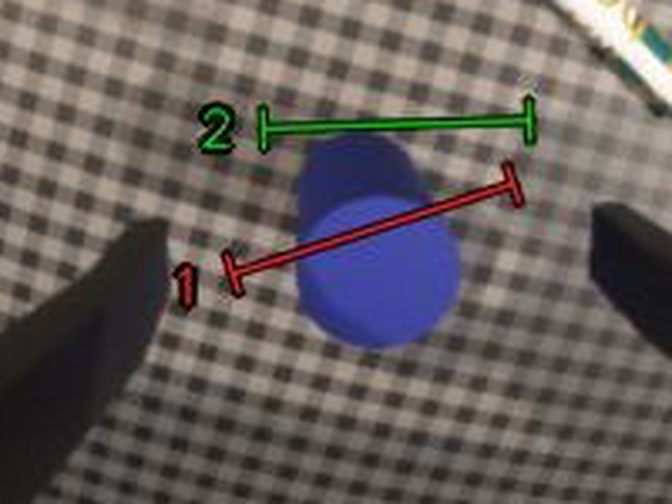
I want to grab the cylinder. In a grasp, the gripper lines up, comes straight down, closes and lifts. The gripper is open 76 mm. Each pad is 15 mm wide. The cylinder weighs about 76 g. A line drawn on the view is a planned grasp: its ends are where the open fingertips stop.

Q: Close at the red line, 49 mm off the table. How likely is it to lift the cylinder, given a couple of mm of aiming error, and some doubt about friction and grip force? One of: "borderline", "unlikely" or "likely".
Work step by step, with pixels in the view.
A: Open fingertips: (232, 274) and (513, 184)
Way in: clear.
The fingers overlap it by 26 mm from their tips.
Width at the pads: 37 mm
Once gripped, the pads press on it head-on.
Weight: about 76 g
Center of mass: (367, 226), 2 mm horizontally from the middle of where it's gripped
The pads can hold that.
Answer: likely
